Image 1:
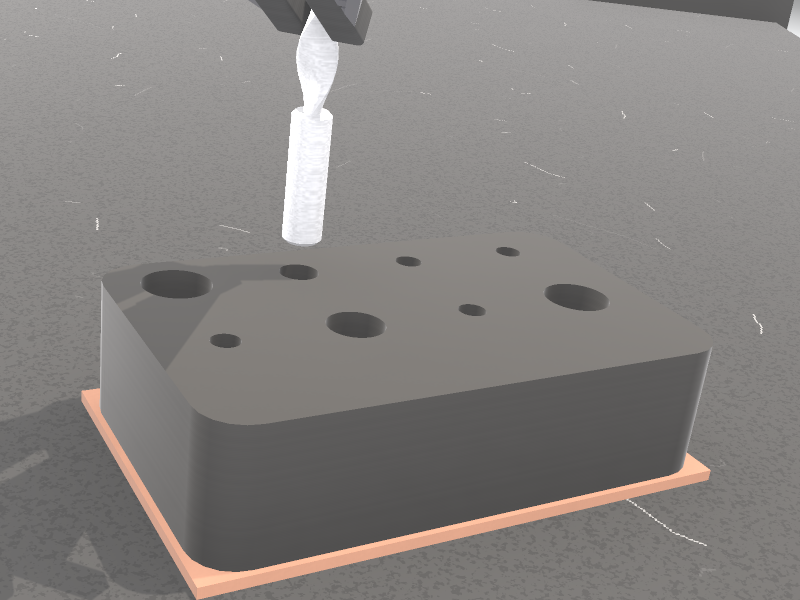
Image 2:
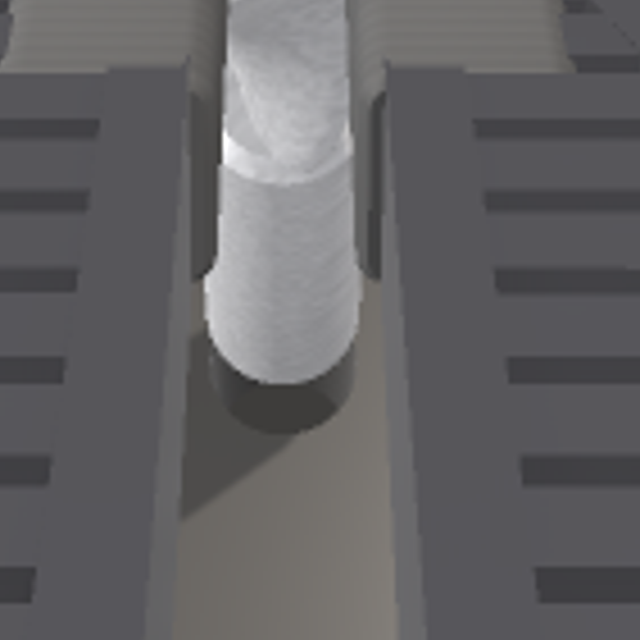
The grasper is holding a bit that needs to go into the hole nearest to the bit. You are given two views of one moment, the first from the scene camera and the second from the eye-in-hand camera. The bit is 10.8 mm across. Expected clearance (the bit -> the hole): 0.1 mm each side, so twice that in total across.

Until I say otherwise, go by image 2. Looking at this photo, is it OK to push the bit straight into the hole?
Yes. It's lined up and straight, so slide it straight in.
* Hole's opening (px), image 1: [298, 272]
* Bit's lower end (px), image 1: [301, 240]
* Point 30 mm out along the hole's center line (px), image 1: [307, 167]
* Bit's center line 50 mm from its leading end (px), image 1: [317, 58]
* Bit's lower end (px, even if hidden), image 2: [282, 314]
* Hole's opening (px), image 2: [283, 361]
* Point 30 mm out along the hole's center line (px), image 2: [283, 198]
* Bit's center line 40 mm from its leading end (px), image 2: [282, 62]
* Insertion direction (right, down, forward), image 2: [-0.01, 0.57, 0.82]
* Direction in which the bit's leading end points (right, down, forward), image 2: [-0.01, 0.57, 0.82]
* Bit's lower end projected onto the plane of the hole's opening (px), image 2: [282, 360]
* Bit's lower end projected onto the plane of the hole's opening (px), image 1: [298, 271]
